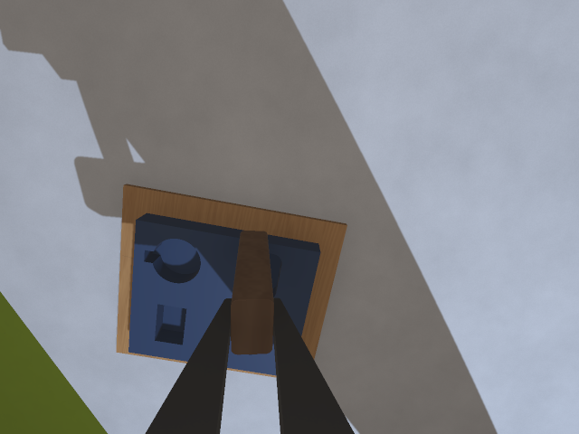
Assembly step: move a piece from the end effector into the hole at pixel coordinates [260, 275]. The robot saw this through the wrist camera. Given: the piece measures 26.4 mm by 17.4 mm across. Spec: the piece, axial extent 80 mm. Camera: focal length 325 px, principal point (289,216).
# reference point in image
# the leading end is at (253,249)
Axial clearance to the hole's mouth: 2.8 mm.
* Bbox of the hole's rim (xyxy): [238, 249, 283, 301]
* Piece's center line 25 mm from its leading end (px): (253,267)
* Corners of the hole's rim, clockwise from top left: (245,249), (283,255), (274,301), (238,295)
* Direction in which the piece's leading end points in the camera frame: [-0.10, -0.30, 0.95]
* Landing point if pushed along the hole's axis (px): (254,248)

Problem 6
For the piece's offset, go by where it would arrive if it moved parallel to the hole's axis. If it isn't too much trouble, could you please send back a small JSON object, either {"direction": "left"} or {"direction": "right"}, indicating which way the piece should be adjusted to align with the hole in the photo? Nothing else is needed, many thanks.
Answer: {"direction": "right"}

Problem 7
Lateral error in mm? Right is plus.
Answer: -8.5 mm

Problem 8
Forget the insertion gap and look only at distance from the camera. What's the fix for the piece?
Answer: Move it away from the camera.

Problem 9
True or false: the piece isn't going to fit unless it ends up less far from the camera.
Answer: False

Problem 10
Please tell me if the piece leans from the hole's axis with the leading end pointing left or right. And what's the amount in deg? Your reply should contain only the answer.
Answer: 6° left

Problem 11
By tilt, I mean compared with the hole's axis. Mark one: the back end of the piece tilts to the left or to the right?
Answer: right

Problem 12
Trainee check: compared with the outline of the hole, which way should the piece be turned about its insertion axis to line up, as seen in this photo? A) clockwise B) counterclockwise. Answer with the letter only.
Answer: A

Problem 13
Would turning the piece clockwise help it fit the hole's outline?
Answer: Yes.

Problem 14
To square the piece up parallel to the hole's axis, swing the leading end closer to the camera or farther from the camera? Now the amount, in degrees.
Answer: 0°
